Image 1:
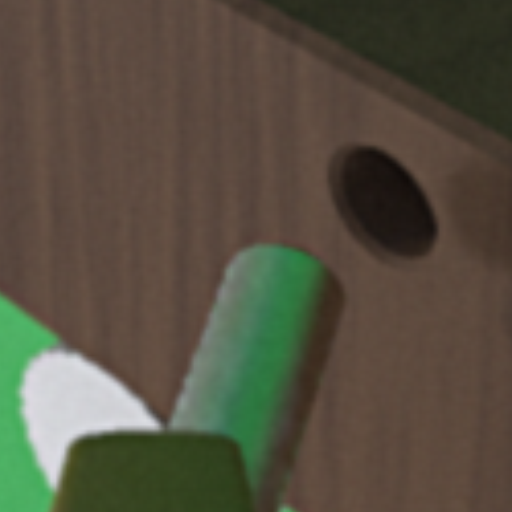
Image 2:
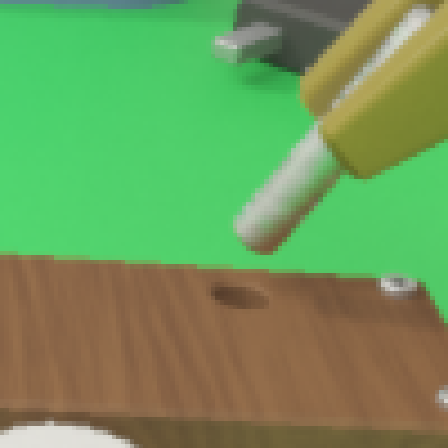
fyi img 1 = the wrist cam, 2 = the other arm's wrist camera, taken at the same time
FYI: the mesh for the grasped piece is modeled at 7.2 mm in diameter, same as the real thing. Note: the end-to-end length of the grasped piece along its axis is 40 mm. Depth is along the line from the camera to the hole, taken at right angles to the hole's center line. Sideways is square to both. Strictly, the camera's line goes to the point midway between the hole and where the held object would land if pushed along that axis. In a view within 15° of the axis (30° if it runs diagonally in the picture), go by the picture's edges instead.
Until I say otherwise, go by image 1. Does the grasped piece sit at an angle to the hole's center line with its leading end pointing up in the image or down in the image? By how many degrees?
up, 27°
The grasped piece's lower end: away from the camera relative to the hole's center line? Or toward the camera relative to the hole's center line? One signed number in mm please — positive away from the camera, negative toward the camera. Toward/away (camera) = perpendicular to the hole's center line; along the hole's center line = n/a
0
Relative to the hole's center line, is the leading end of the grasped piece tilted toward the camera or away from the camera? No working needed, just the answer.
away
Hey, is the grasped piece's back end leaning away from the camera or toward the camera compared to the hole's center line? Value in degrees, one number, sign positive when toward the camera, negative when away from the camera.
9
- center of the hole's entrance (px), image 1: x=382, y=207
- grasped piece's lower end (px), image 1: x=291, y=272
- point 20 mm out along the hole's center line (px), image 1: x=150, y=378
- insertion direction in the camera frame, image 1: [0.70, -0.36, 0.61]
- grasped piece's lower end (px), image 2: x=250, y=241
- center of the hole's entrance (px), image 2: x=241, y=294
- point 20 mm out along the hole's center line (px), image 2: x=264, y=160
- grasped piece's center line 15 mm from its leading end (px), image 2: x=319, y=161
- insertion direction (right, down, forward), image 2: [-0.09, 0.88, 0.47]
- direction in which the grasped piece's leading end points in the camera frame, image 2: [-0.54, 0.67, 0.51]
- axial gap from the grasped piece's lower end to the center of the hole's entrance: 8 mm
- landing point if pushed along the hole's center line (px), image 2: x=240, y=294
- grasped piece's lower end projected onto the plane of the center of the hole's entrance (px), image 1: x=381, y=206
